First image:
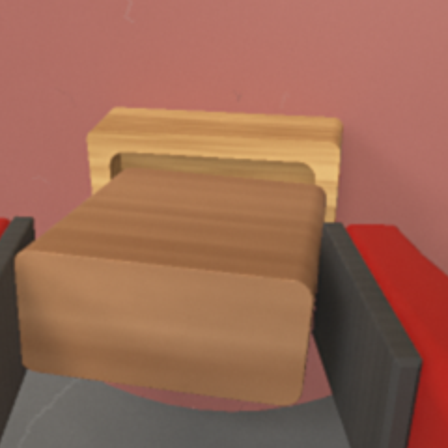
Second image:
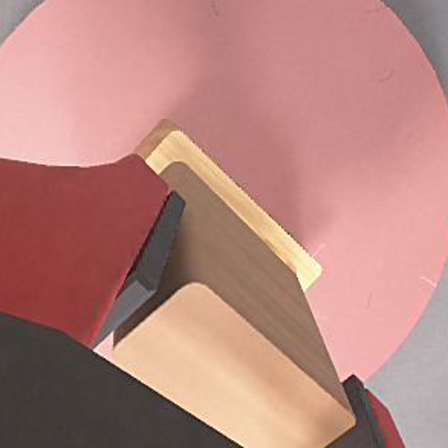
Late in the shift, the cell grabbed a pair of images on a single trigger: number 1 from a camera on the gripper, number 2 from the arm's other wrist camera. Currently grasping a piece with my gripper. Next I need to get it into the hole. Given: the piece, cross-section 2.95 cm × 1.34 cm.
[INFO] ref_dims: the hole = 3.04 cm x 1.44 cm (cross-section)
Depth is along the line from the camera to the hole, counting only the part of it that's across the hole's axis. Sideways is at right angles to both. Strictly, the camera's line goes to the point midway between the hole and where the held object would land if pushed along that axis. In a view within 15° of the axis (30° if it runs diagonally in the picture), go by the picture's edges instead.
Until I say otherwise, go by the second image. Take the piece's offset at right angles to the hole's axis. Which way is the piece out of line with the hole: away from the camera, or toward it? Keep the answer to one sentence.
It is out of line toward the camera.
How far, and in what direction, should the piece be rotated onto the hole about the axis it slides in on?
2 degrees counterclockwise
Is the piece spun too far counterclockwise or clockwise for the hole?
Clockwise
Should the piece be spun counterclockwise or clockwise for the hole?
Counterclockwise
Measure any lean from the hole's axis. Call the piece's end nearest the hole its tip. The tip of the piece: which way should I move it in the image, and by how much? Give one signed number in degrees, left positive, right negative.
9°
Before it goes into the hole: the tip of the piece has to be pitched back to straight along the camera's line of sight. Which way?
Away from the lens
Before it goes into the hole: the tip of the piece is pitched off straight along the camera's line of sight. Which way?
Toward the lens
